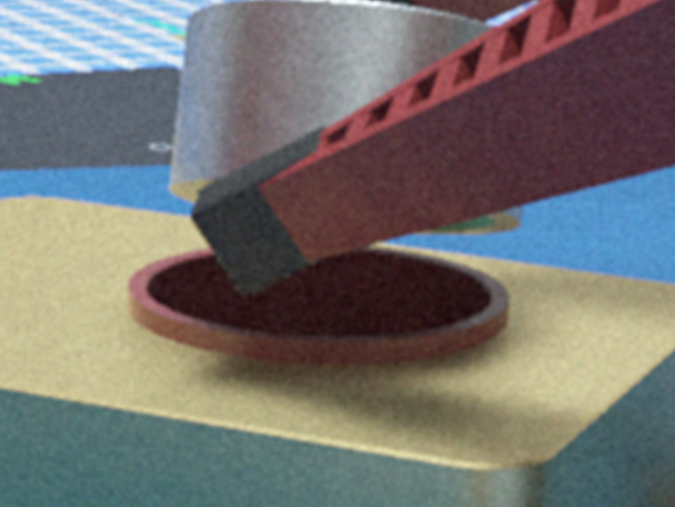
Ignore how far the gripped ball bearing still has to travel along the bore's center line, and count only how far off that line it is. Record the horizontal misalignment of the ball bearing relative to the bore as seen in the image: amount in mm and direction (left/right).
3.1 mm right
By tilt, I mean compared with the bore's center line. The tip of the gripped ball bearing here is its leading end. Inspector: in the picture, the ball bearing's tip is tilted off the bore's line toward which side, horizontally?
Left
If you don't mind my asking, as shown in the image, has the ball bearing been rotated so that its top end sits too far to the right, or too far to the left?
Its top end sits 4° too far to the right.
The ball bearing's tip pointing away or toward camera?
toward
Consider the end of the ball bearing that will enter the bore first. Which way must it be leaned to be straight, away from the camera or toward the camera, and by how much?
Away from the camera, 20°
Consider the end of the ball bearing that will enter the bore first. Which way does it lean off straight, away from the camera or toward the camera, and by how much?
Toward the camera, 20°
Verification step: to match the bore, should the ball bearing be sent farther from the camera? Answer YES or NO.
YES
